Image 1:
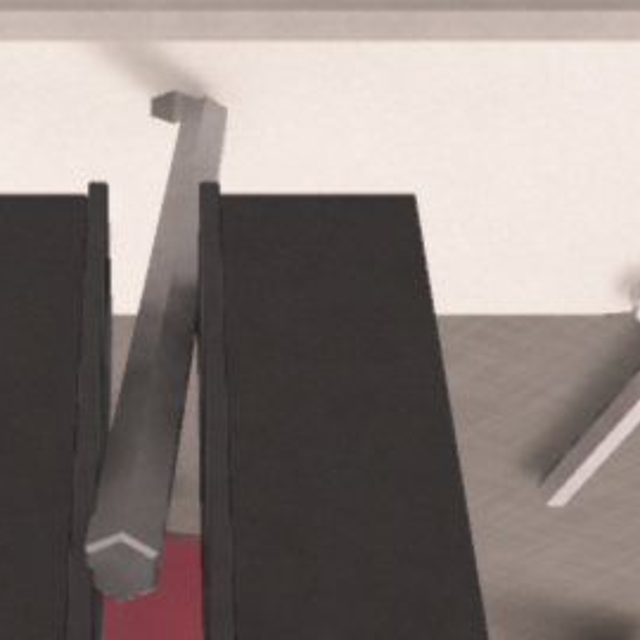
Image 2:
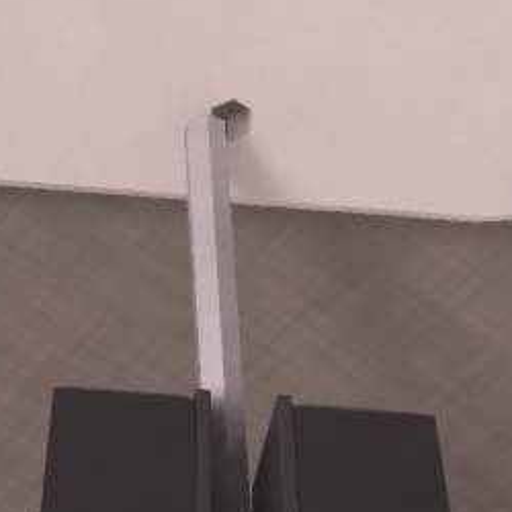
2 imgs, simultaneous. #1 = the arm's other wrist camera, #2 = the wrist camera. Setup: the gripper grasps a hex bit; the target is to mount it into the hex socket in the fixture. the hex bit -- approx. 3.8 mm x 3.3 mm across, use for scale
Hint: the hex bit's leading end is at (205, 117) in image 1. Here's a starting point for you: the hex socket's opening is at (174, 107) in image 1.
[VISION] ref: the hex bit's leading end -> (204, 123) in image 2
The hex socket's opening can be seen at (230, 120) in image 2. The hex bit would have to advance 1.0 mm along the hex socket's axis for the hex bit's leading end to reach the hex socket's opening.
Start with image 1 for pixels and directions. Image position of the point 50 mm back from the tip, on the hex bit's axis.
(128, 528)
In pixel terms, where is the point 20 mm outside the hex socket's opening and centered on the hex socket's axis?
(174, 342)
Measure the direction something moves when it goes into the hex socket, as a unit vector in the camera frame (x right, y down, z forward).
[0.00, -0.78, 0.63]
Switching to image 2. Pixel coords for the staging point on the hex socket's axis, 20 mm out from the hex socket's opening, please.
(241, 250)
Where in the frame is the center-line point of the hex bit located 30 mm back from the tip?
(224, 460)
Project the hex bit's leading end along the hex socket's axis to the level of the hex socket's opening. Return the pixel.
(203, 118)
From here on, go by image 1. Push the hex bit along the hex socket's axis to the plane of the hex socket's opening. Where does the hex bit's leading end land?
(205, 107)
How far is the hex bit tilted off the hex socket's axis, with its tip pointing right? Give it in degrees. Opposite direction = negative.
5
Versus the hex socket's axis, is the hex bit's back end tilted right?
no
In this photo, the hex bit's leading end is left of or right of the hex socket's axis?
right
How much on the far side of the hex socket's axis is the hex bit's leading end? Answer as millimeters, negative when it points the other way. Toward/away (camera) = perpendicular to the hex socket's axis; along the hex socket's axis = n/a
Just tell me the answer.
0.0
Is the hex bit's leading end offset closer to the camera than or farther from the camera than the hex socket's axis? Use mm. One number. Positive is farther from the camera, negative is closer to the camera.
0.0
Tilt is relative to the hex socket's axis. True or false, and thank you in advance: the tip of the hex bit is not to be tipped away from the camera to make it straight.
True
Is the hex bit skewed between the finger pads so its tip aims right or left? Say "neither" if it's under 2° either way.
right
